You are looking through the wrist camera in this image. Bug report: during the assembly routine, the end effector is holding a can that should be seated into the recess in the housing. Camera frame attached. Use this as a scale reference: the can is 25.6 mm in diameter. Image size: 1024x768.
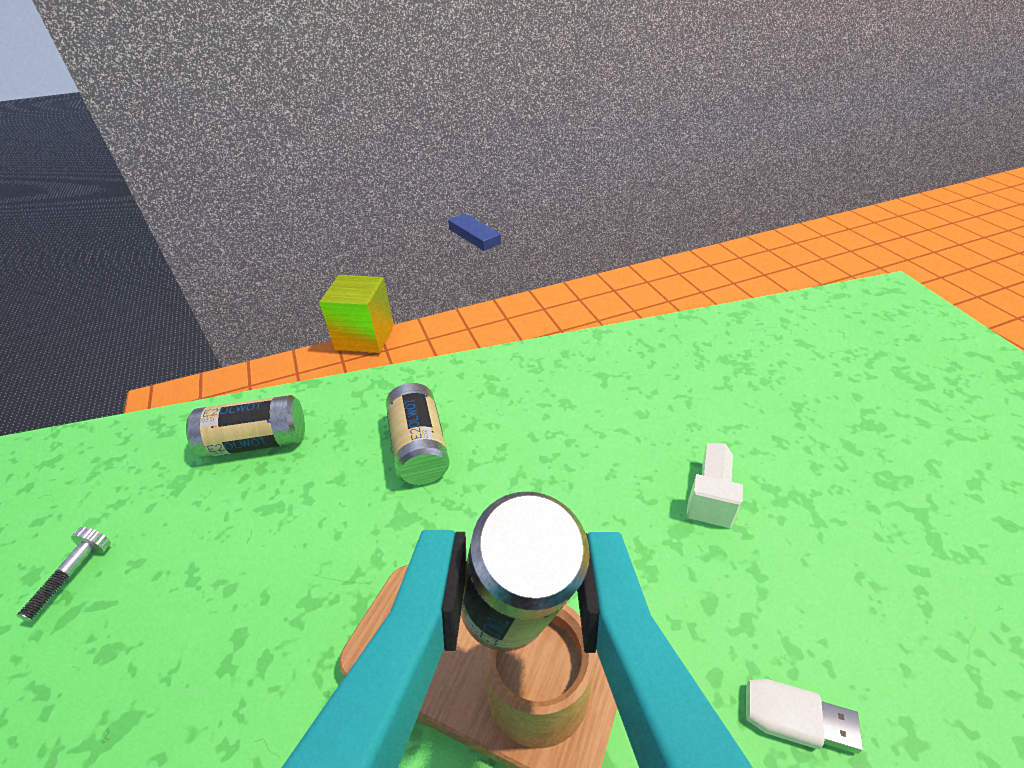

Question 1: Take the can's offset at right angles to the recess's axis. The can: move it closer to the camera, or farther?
Closer

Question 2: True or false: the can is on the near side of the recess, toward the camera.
False

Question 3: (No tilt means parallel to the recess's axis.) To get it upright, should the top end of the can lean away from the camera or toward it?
away

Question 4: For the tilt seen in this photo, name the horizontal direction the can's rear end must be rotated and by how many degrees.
Left, 9°

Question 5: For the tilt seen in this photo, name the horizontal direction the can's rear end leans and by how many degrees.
Right, 9°

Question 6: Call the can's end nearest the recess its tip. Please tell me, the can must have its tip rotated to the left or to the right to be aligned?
To the right.

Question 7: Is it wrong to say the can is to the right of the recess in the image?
Yes
